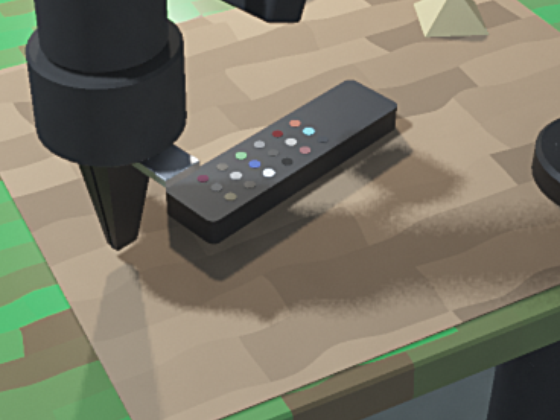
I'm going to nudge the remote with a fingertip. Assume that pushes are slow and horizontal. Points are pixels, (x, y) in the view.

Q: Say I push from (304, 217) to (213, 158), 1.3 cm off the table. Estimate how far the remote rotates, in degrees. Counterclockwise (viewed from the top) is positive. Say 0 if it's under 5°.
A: -32
